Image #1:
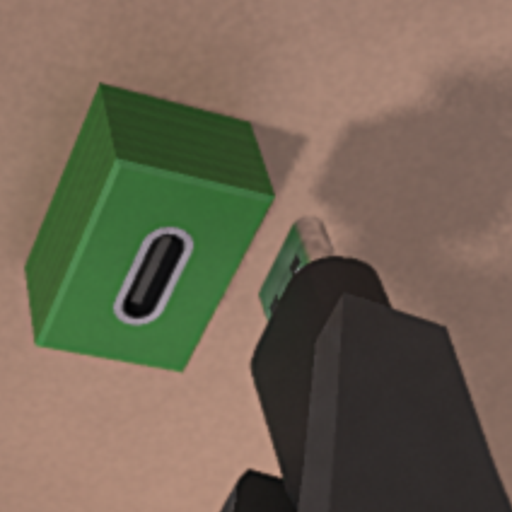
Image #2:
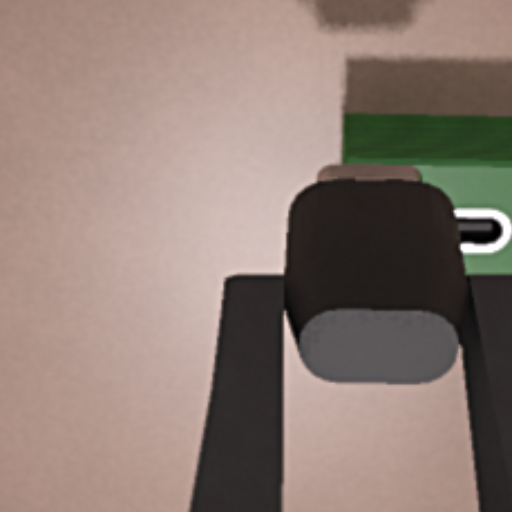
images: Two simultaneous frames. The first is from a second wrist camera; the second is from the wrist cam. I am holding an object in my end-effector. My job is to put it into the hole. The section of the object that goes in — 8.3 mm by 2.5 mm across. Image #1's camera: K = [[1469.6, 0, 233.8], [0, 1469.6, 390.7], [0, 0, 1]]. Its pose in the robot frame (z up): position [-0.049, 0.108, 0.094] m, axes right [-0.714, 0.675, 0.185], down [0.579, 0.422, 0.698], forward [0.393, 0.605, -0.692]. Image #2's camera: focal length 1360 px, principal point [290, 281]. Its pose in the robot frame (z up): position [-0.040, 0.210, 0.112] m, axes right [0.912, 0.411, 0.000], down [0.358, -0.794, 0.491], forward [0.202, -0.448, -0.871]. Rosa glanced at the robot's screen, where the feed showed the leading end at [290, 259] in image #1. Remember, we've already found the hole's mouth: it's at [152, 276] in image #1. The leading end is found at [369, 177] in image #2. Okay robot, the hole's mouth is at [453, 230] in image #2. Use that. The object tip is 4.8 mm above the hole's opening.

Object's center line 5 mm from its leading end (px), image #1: [306, 303]
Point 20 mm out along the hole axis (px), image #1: [197, 472]
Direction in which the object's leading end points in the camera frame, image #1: [-0.19, -0.68, 0.71]
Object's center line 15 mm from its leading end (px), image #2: [374, 270]
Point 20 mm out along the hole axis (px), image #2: [482, 358]
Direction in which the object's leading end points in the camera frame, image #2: [0.03, -0.49, 0.87]
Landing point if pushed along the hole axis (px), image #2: [366, 152]
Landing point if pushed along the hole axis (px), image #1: [276, 218]
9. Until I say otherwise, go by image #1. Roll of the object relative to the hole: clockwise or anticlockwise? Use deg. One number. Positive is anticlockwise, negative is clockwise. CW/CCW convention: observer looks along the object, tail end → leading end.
1
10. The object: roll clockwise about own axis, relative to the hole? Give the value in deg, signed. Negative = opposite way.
-1
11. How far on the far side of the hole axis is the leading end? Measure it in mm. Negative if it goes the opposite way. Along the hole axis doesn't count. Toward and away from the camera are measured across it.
-2
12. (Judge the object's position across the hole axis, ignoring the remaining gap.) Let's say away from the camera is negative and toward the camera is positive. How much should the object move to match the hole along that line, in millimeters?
-2 mm
